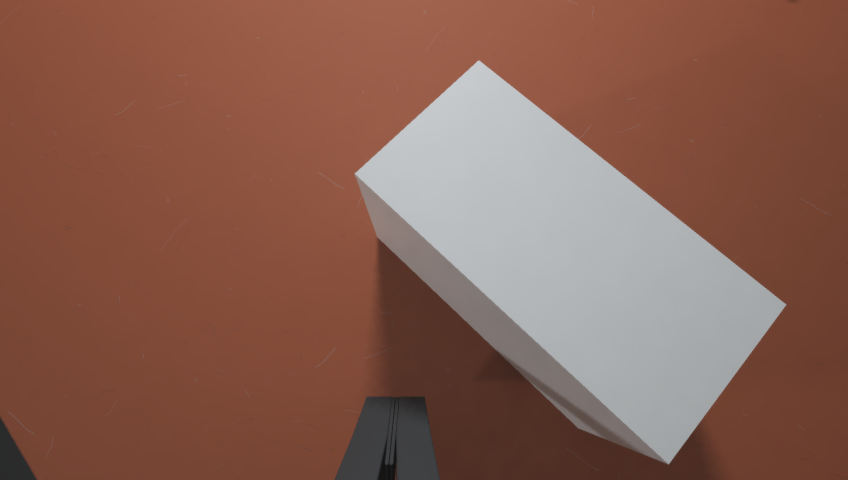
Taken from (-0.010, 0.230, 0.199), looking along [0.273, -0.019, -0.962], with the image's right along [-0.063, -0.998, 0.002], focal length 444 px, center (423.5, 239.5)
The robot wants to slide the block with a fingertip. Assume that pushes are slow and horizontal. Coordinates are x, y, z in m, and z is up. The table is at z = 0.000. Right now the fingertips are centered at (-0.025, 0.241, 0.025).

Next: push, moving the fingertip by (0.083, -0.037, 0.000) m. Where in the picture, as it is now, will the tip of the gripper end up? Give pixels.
(474, 192)

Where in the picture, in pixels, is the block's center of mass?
(533, 262)

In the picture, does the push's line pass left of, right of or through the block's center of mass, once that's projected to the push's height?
Left of it

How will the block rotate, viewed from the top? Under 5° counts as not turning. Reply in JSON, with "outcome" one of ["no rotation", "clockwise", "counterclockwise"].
{"outcome": "clockwise"}

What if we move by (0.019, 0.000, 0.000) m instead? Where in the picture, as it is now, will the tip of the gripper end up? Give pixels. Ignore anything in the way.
(393, 355)

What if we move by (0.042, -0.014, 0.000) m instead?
(427, 293)
